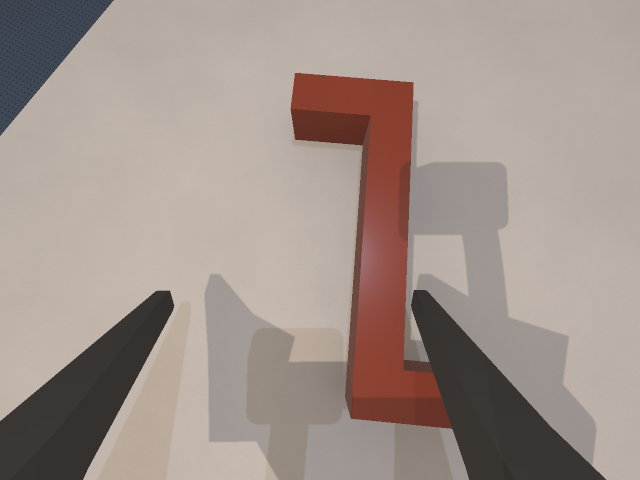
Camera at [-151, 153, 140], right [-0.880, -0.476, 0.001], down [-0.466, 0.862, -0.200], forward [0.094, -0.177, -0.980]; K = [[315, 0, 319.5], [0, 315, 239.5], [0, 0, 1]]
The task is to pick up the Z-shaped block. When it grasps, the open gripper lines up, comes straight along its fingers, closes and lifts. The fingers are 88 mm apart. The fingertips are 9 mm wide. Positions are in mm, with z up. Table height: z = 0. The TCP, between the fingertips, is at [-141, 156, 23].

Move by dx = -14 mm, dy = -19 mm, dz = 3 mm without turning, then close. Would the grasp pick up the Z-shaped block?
Yes
